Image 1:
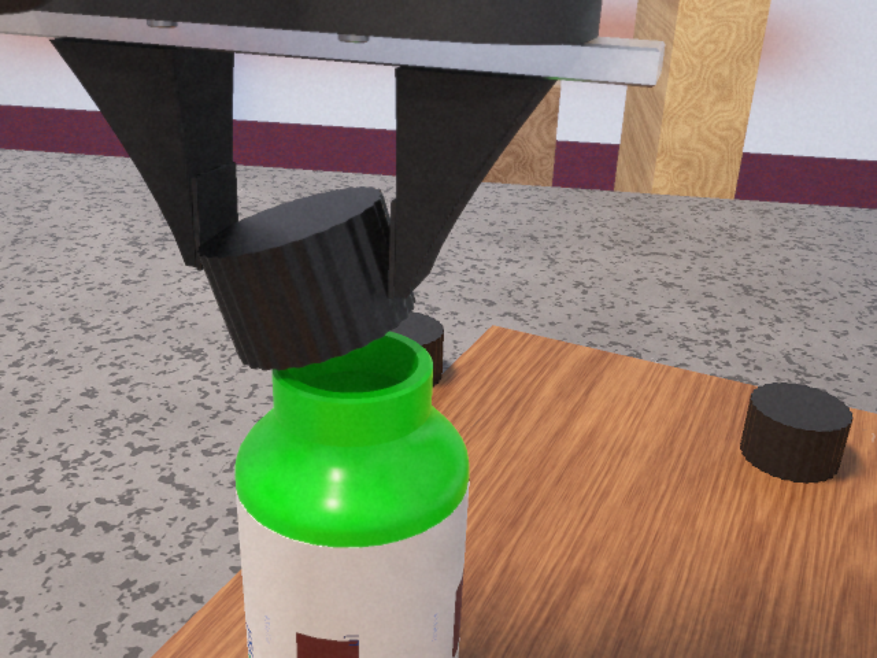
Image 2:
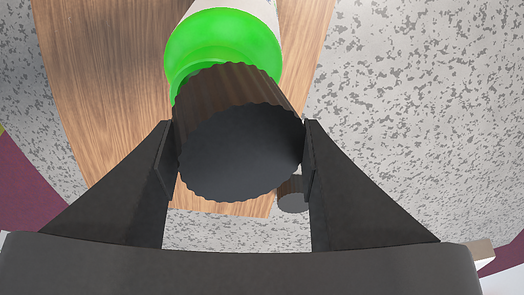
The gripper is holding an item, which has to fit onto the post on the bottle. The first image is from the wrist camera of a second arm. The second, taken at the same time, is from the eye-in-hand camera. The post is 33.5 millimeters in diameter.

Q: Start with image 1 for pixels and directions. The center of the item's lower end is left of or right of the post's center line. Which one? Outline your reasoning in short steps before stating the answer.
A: Leading end at (327, 326), post at (352, 360)
Gap along the axis ≈ 6.9 mm
Pushed straight on, it lands at (328, 355)
Its miss has a component of 24.6 px left
Scale that way ≈ 4.81 px/mm
Offset = 24.6 / 4.81 = 5.1 mm
Answer: left
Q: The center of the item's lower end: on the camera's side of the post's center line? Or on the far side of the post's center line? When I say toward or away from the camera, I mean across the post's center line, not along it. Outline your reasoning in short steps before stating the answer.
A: Image 1: leading end at (327, 326), post at (352, 360)
Image 2: leading end at (227, 112), post at (214, 100)
Let g be the gap along the axis, d the offset away from image 1's camera, and s the offset to the right in image 1
s ≈ -5.1 mm
In image 1 it looks 7.1 mm out along the axis: 0.89 g + 0.46 d + 0.01 s = 7.1
In image 2 it looks 5.3 mm across the axis (right is positive): 0.63 d - 0.78 s = 5.3
Solving: g = 7.0 mm, d = 2.1 mm
Answer: far side
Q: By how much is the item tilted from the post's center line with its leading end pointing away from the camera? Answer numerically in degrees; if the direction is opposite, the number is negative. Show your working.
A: If it were straight, the item would be seen about 65° from end-on
It's seen about 71° from end-on
Its tail end leans 71 - 65 = 6° away from the camera, so its leading end points towards the camera
Answer: -6
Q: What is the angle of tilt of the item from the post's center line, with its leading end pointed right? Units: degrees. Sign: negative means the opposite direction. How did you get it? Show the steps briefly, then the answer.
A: Leading end at (327, 326)
20 mm back along its center line: (295, 236)
If it were straight, that would be at (325, 234)
The difference has a component of 30.3 px left
At about 5.11 px/mm, that's 30.3 / 5.11 = 5.9 mm
Its tail end leans asin(5.9 / 20) = 17° that way, so its leading end points right
Answer: 17
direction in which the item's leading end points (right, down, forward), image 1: [0.27, 0.89, 0.36]
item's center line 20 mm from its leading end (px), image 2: (242, 151)
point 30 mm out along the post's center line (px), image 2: (200, 163)
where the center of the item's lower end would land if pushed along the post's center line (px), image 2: (229, 100)
